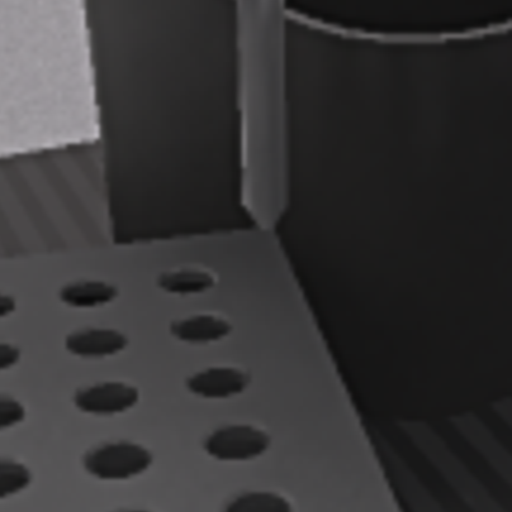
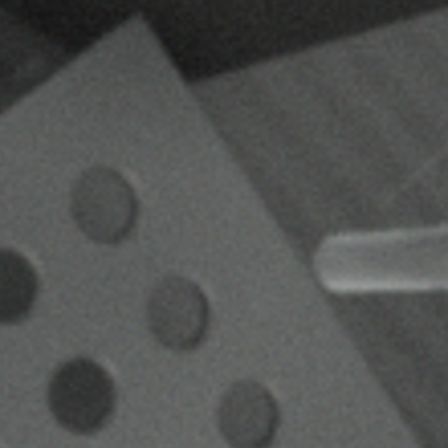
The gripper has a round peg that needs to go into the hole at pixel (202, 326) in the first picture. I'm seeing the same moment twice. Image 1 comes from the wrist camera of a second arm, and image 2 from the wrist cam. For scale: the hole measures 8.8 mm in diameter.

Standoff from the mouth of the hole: 17.0 mm
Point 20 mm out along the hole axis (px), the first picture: [191, 211]
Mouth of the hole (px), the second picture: [181, 312]
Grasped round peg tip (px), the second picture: [320, 264]
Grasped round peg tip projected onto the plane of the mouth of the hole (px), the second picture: [250, 270]

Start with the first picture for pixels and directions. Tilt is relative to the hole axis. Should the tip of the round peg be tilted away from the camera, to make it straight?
No

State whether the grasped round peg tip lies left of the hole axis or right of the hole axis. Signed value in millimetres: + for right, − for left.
11.3
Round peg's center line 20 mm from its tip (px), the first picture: [263, 103]
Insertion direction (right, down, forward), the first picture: [0.00, 0.84, 0.55]
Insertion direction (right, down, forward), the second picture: [-0.53, 0.02, 0.85]
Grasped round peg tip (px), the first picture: [266, 226]
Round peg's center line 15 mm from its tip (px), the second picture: [394, 260]
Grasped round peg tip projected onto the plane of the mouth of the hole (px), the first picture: [272, 322]
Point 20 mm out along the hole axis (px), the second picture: [261, 307]
